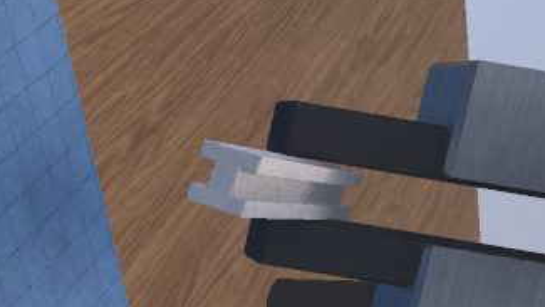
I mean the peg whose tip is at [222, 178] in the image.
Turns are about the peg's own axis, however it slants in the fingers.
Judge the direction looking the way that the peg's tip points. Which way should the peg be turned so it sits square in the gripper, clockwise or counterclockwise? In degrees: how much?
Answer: clockwise, 7 degrees
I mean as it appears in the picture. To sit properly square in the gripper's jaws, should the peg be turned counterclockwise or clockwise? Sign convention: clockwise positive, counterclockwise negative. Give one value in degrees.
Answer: -7
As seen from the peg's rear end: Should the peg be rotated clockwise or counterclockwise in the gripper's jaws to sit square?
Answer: clockwise
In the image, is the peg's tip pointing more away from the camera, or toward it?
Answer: toward
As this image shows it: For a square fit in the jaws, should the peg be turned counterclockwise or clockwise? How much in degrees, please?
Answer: counterclockwise, 7 degrees
